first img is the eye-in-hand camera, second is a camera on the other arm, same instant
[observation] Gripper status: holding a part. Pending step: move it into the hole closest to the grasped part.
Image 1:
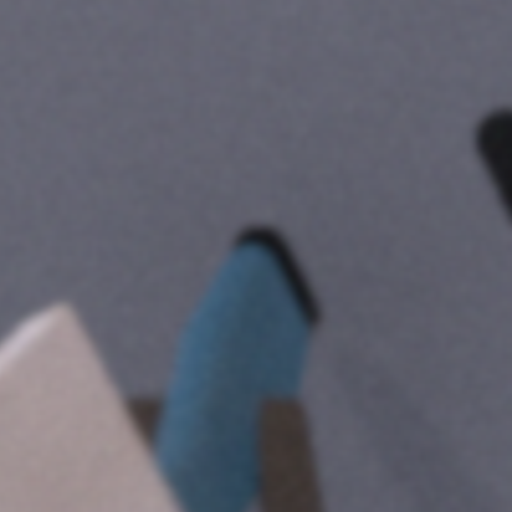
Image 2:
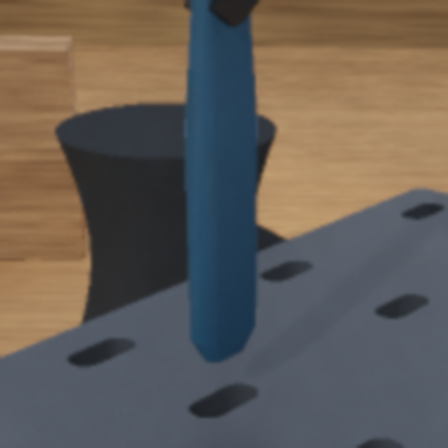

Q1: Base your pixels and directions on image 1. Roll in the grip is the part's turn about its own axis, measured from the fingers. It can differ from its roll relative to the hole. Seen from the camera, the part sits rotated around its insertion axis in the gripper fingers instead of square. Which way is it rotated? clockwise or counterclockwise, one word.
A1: counterclockwise
